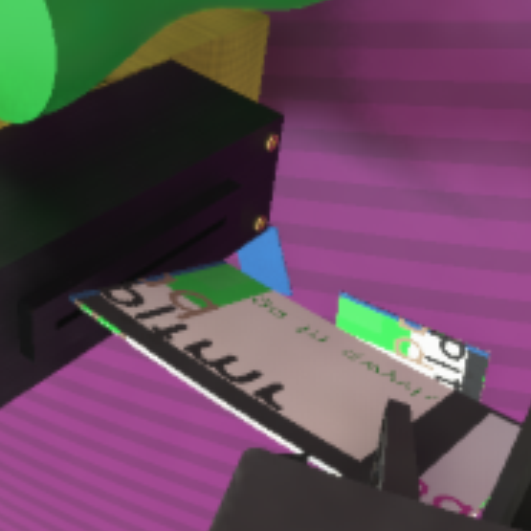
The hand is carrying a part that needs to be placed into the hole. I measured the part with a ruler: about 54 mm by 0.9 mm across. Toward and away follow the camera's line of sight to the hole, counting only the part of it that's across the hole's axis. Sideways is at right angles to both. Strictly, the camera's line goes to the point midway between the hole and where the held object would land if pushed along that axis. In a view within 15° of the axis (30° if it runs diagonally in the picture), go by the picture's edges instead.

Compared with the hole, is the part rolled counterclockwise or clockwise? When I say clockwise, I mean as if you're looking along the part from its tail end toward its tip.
clockwise
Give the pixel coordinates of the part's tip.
(152, 277)
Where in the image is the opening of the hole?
(147, 269)
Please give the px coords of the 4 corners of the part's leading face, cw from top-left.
(74, 293), (219, 260), (218, 263), (72, 297)
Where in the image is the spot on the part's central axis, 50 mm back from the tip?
(343, 394)
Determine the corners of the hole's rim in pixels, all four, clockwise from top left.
(56, 321), (226, 216), (225, 224), (56, 330)
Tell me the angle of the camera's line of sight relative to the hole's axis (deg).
60 deg
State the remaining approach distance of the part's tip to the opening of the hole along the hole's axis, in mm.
1.7 mm
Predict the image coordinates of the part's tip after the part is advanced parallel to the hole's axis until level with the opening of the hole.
(147, 274)
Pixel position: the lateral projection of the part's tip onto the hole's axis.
(153, 273)
